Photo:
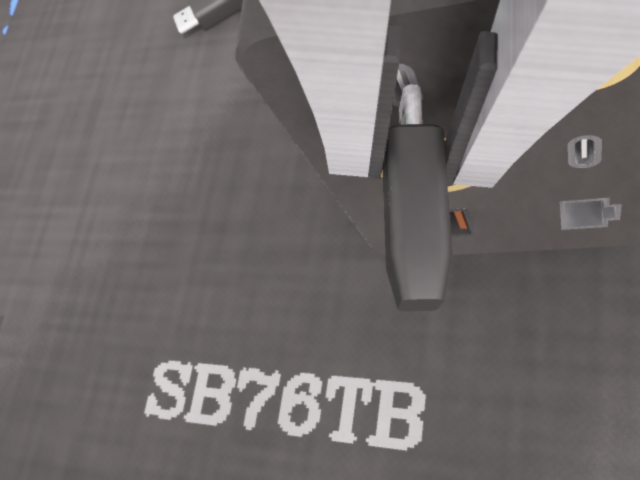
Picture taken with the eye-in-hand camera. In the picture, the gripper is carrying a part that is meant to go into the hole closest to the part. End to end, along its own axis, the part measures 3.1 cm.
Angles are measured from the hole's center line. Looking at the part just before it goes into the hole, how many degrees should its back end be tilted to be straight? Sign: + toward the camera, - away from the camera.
+5.1°

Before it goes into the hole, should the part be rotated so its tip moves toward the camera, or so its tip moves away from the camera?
It should be rotated so its tip moves away from the camera.

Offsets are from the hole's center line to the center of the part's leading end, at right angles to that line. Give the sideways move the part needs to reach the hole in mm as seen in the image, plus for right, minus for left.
-1.3 mm

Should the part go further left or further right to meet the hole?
left

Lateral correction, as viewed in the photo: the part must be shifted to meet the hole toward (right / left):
Left

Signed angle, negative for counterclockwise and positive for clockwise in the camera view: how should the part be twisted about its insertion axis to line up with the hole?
-19.0°

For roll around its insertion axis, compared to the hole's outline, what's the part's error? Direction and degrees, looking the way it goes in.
Clockwise 19.0°

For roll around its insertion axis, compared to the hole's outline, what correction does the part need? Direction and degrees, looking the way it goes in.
Counterclockwise 19.0°

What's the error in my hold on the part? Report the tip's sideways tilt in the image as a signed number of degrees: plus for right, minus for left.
-4.1°
